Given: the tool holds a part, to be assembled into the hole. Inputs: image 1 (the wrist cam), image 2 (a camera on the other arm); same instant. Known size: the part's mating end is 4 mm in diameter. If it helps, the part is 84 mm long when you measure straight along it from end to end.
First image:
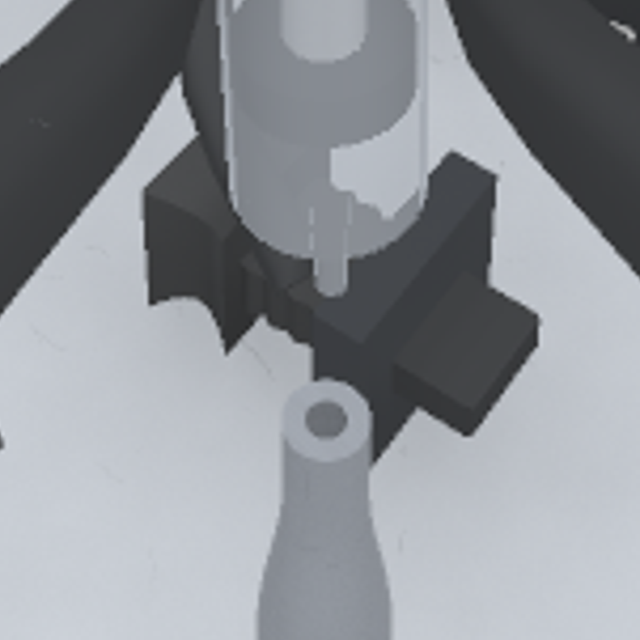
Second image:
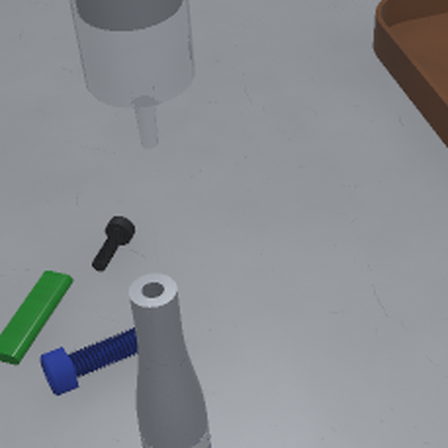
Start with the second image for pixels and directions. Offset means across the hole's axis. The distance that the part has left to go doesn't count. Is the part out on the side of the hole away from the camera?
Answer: Yes

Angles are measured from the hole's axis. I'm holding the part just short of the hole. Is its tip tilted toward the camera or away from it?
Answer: Away from the camera.

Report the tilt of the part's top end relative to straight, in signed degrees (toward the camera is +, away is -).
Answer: +3°

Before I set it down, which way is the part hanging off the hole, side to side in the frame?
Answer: Right

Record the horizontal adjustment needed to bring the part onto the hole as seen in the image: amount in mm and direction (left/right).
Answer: 3.6 mm left
